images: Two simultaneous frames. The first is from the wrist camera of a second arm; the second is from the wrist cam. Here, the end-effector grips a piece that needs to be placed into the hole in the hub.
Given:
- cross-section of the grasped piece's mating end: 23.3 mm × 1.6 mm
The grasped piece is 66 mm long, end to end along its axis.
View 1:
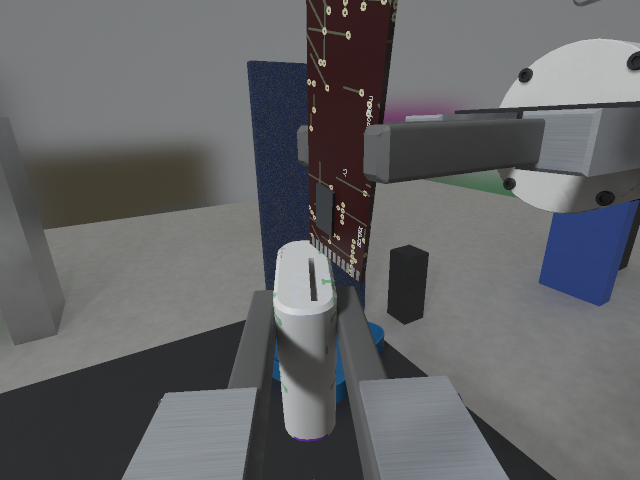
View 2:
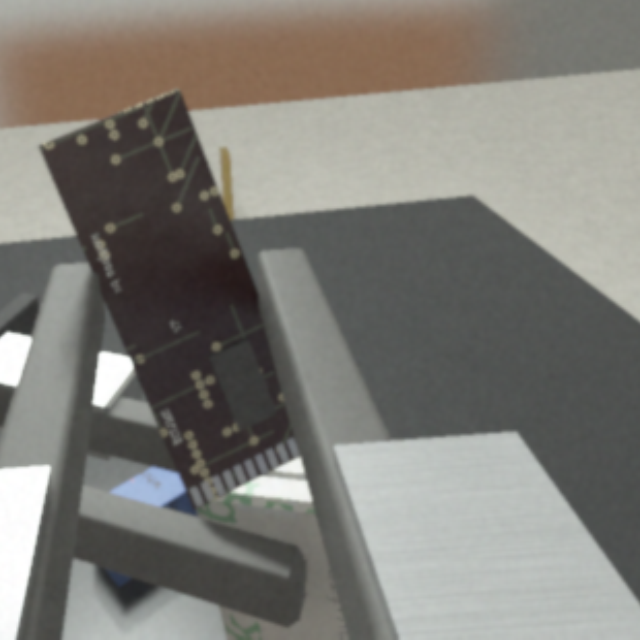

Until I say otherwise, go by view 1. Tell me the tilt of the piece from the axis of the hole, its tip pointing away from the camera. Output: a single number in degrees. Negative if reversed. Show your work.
If it were straight, the piece would be seen about 59° from end-on
It's seen about 49° from end-on
Its back end leans 59 - 49 = 10° toward the camera, so its tip points away from the camera
So: 10
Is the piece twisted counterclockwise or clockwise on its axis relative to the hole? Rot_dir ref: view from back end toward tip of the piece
Counterclockwise
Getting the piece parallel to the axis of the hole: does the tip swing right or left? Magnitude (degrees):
1° right
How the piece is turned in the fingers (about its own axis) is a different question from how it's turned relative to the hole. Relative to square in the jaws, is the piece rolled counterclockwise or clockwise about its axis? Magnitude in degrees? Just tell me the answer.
10° counterclockwise
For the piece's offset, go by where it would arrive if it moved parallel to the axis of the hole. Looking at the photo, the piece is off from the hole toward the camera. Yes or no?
No
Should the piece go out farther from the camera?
No
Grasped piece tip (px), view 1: x=335, y=261
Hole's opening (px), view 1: x=312, y=277
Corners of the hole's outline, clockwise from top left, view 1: x=308, y=258, x=313, y=257, x=317, y=300, x=311, y=301
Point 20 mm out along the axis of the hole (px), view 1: x=310, y=217
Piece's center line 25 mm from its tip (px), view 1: x=338, y=188
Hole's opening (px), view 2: x=270, y=473
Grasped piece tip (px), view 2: x=255, y=477
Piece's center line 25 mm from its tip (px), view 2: x=203, y=348
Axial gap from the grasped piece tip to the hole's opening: 5.2 mm
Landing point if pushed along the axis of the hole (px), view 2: x=261, y=502
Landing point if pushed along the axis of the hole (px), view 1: x=335, y=275
